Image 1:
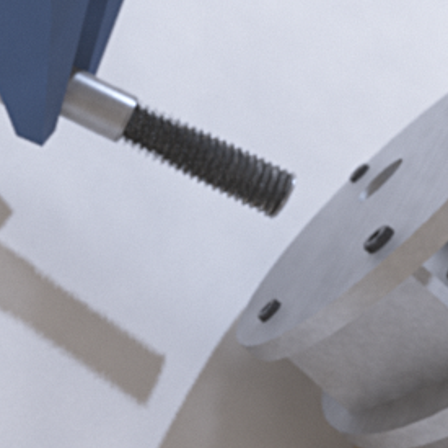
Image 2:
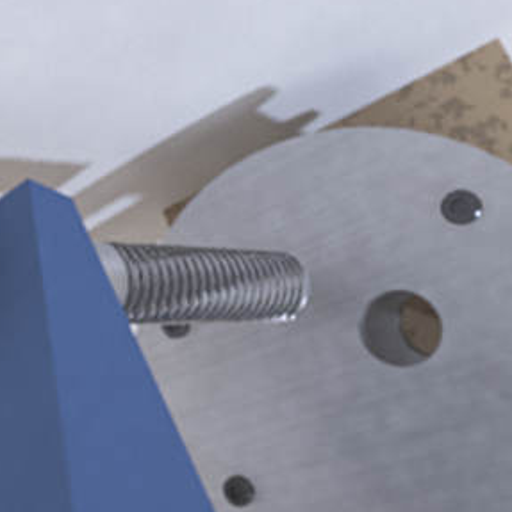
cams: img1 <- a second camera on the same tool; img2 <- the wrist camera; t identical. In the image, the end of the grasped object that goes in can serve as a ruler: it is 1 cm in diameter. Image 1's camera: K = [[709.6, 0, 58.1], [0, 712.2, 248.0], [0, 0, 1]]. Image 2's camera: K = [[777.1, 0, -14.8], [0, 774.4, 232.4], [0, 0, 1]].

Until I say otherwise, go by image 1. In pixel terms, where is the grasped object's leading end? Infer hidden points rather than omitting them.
[283, 196]
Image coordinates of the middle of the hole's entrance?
[379, 180]
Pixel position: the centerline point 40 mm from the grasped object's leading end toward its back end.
[96, 105]
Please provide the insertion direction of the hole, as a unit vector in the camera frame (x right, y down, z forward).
[0.74, 0.67, -0.07]
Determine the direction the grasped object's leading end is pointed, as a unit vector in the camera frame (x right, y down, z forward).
[0.90, 0.44, -0.01]
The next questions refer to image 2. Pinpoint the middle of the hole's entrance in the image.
[398, 327]
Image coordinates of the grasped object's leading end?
[280, 286]
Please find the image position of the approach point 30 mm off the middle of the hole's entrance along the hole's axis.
[330, 337]
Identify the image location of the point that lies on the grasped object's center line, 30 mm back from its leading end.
[119, 283]
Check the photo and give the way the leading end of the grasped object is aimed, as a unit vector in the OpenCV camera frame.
[0.84, 0.05, 0.54]
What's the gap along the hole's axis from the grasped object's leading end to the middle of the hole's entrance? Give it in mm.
11 mm
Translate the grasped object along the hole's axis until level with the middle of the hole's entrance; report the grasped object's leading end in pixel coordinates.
[306, 287]
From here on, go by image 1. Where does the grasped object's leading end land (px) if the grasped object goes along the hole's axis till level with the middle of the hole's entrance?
[326, 234]
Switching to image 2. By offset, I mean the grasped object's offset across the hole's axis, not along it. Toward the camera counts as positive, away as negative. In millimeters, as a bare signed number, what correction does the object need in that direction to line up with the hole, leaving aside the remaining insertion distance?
12
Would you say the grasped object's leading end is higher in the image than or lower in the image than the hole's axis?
higher
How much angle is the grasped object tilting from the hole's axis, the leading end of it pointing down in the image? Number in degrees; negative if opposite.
1
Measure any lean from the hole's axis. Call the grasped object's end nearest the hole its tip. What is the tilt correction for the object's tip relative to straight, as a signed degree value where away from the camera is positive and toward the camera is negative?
+16°
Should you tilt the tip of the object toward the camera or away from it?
away
